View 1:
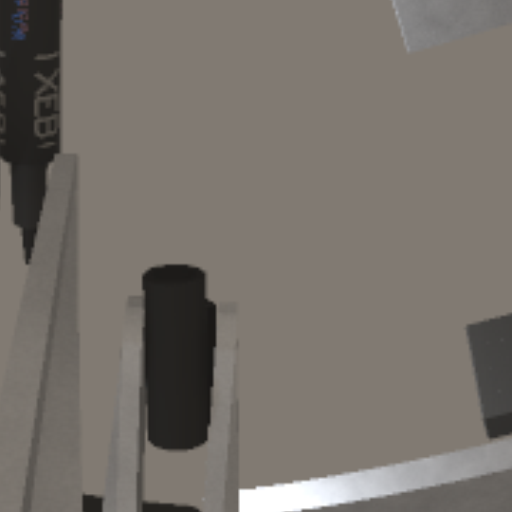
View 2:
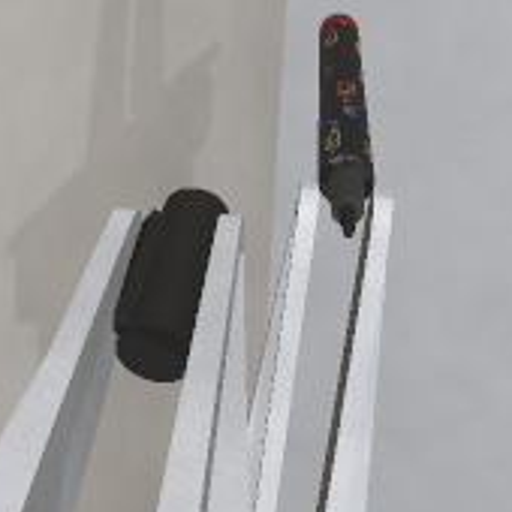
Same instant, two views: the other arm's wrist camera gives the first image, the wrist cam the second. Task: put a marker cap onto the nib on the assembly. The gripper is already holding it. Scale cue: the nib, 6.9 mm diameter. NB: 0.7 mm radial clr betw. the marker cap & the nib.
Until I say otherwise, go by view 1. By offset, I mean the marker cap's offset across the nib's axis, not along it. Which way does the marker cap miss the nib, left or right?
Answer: right

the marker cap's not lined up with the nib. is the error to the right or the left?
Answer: to the right

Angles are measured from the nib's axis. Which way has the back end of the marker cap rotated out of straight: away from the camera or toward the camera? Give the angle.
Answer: Toward the camera, 11°

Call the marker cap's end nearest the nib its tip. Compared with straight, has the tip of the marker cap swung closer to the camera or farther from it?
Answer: farther

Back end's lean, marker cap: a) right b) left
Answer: a

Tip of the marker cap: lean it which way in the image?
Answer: Right

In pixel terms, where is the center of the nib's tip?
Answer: (30, 262)

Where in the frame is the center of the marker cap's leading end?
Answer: (174, 273)

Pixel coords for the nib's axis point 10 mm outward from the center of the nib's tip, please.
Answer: (31, 306)

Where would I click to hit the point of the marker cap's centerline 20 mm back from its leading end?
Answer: (176, 368)

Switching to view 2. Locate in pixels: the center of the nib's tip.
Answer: (348, 233)

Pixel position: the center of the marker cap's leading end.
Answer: (196, 214)

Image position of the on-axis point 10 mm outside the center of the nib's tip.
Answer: (350, 260)

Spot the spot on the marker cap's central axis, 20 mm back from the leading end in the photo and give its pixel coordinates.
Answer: (174, 288)

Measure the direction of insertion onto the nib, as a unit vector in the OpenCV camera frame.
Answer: [-0.03, -0.27, 0.96]

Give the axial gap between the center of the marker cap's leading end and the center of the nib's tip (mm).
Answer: 1.3

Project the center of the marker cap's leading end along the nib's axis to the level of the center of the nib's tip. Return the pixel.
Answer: (197, 211)

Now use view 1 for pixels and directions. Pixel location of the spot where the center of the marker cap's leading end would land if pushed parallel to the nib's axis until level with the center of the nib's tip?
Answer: (174, 267)

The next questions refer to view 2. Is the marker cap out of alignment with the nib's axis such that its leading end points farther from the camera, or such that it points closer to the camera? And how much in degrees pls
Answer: 11° closer

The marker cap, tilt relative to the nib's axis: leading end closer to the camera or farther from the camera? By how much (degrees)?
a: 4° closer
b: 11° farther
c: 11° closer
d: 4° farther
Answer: c
